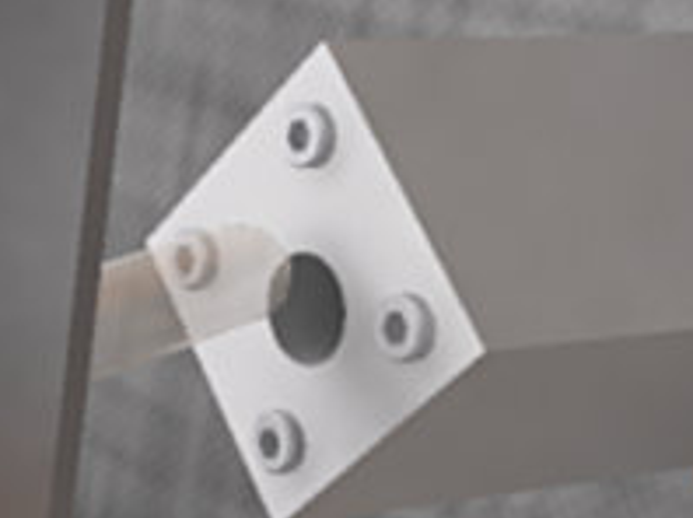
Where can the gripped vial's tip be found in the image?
(276, 260)
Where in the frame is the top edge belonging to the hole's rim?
(300, 251)
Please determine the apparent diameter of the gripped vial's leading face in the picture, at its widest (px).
46
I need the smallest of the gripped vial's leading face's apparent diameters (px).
29
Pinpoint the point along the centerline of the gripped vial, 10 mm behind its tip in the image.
(180, 293)
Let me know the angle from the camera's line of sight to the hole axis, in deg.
49
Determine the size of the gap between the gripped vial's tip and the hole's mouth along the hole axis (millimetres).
3.9
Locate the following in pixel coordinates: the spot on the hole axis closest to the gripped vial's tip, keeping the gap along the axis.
(268, 312)
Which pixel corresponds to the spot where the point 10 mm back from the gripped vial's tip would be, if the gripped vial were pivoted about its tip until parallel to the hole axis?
(177, 267)
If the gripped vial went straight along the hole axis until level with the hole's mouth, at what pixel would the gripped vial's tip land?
(313, 257)
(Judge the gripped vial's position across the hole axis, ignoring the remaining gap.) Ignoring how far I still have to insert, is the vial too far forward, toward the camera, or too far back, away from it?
It's too far forward.
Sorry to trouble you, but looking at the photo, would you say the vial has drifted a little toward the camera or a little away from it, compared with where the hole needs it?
toward
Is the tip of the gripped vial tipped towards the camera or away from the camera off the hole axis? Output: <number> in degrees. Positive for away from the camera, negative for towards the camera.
-1
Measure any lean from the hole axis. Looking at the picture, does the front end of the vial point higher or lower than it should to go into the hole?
higher
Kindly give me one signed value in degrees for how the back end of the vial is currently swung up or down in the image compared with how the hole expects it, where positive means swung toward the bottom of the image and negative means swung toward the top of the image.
+12°
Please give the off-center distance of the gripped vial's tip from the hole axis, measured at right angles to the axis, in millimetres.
4.5
